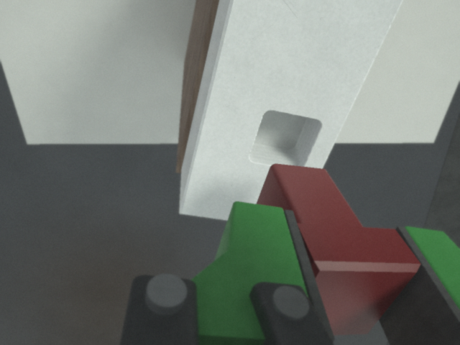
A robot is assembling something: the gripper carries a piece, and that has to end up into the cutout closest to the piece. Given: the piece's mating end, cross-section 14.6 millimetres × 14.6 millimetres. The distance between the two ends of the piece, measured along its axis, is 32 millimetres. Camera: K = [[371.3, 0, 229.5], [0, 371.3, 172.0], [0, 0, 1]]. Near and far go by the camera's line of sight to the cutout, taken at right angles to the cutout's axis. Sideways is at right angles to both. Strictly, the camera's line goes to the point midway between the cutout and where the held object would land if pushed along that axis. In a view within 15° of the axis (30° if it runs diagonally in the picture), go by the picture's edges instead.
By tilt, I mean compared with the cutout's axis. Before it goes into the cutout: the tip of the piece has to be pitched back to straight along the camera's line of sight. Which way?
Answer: Away from the lens

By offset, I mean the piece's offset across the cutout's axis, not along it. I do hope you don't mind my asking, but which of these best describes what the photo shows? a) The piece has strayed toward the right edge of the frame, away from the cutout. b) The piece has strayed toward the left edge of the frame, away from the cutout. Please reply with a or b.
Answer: b

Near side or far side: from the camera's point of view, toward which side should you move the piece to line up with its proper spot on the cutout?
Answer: Near side

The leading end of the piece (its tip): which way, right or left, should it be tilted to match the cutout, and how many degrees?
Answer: Right, 5°

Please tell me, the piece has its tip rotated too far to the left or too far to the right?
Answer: Too far to the left.

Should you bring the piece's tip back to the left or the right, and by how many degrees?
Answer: The right, 5°
